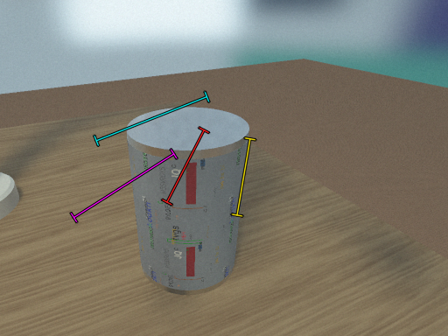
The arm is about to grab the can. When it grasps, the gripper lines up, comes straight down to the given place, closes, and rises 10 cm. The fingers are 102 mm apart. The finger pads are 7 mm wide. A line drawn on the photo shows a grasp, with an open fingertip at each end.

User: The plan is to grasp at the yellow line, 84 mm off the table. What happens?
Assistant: It slips out as the fingers close.
